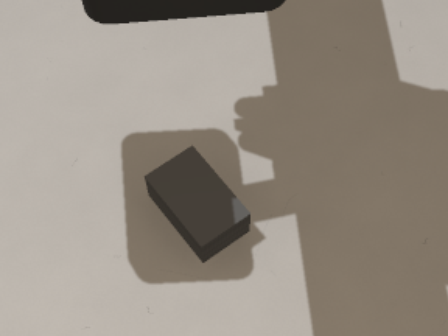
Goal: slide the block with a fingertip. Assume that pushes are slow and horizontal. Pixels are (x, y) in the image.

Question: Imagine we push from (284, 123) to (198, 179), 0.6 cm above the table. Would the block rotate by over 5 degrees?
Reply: Yes
